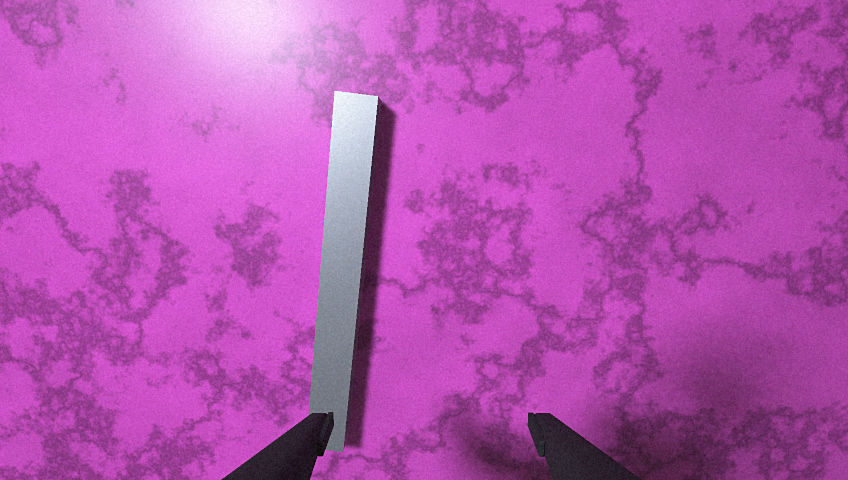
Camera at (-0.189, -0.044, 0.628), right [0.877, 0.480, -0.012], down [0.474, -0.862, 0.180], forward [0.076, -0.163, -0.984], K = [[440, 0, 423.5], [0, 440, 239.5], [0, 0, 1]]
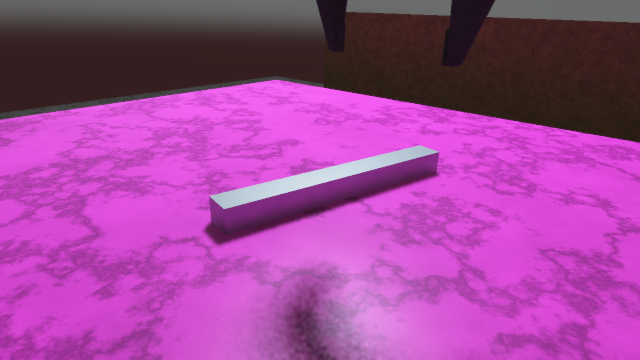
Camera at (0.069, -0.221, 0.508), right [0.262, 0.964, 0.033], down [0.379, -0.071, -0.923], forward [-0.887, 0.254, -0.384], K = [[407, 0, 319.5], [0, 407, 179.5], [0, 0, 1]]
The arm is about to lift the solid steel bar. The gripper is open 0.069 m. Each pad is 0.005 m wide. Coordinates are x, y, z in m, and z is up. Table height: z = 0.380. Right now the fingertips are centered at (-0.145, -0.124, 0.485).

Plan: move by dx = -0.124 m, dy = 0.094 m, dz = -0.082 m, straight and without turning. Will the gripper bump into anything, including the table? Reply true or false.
false
